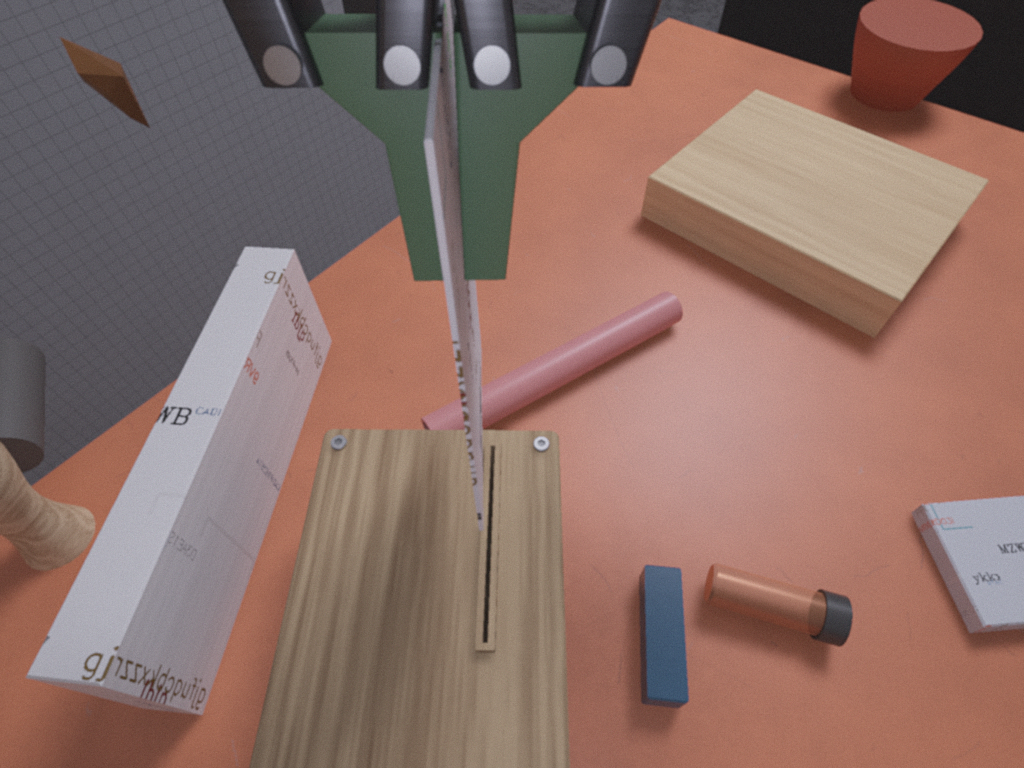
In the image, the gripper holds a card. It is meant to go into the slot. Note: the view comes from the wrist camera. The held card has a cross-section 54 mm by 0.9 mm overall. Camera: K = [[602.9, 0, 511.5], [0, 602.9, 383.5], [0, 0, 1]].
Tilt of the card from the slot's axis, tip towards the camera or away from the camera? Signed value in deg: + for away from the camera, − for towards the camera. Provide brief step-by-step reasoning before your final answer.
If it were straight, the card would be seen about 31° from end-on
It's seen about 36° from end-on
Its top leans 36 - 31 = 5° away from the camera, so its tip points towards the camera
Final answer: -5
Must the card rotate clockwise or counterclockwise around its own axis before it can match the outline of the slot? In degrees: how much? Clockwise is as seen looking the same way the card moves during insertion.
Clockwise, 3°
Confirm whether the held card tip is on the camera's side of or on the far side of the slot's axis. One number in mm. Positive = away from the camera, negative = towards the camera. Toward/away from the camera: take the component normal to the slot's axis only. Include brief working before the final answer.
Tip at (480, 427), slot at (489, 534)
Gap along the axis ≈ 31.5 mm
Pushed straight in, it lands at (486, 484)
Its miss has a component of 49.6 px away from the camera
Scale that way ≈ 3.4 px/mm
Offset = 49.6 / 3.4 = 14.6 mm
Final answer: 14.6
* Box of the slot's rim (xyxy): [482, 448, 495, 638]
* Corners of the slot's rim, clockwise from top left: (490, 448), (495, 448), (488, 638), (482, 638)
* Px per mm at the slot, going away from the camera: 3.6
